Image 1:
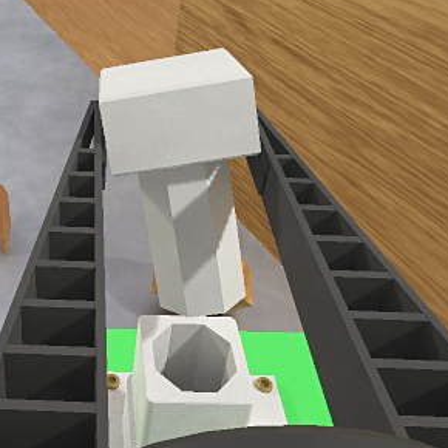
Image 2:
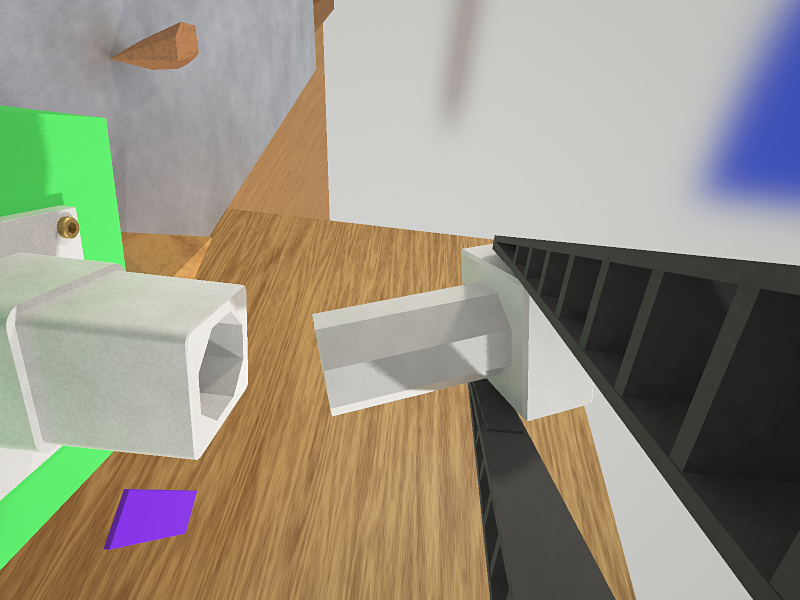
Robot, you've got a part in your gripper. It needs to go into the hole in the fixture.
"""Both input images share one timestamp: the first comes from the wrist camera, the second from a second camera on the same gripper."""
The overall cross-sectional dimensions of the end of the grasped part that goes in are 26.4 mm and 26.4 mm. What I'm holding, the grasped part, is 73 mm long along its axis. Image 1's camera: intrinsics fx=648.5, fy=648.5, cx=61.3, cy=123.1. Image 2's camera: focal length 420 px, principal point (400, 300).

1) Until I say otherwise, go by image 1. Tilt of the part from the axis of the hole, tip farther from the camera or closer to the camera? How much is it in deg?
13° closer
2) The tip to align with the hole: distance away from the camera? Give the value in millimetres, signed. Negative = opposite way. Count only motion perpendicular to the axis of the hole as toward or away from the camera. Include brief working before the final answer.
Image 1: tip at (200, 292), hole at (193, 356)
Image 2: tip at (322, 365), hole at (223, 365)
Let g be the gap along the axis, d the offset away from image 1's camera, and s the offset to the right in image 1
s ≈ -1.6 mm
In image 1 it looks 19.5 mm out along the axis: 0.62 g + 0.78 d = 19.5
In image 2 it looks 24.7 mm out along the axis: 0.94 g + 0.34 d + 0.09 s = 24.7
Solving: g = 24.4 mm, d = 5.6 mm
=> -5.6
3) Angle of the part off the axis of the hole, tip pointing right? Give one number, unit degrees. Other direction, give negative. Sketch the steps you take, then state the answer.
Tip at (200, 292)
50 mm back along its center line: (178, 144)
If it were straight, that would be at (222, 166)
The difference has a component of 49.4 px left
At about 3.56 px/mm, that's 49.4 / 3.56 = 13.9 mm
Its back end leans asin(13.9 / 50) = 16° that way, so its tip points right
=> 16
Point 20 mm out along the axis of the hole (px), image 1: (201, 315)
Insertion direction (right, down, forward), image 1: [-0.01, 0.84, 0.55]
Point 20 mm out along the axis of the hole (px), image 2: (300, 374)
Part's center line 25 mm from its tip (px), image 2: (408, 346)
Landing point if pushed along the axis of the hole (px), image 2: (232, 355)
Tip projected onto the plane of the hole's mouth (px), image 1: (191, 342)
